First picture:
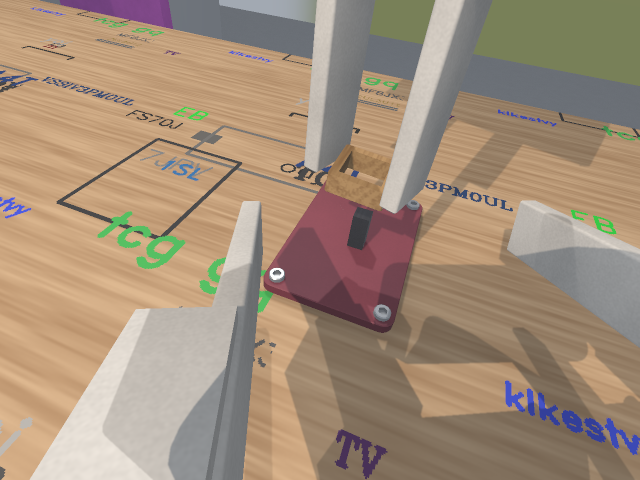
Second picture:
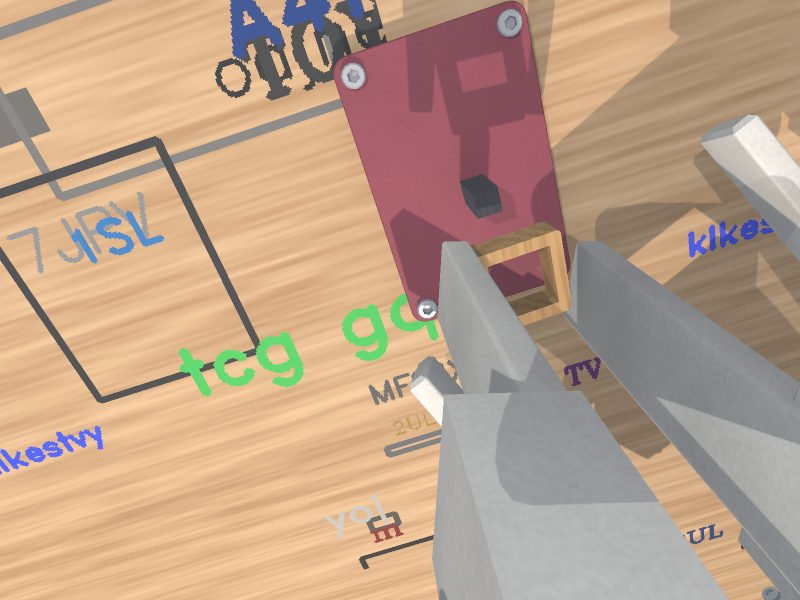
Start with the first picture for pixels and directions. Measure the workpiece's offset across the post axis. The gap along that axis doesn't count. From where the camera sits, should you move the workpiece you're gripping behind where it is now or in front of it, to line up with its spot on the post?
Behind

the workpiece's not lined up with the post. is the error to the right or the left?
to the left

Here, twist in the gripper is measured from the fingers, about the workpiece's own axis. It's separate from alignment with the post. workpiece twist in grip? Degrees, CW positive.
-18°

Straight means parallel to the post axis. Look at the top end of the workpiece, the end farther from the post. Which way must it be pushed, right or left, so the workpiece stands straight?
Left
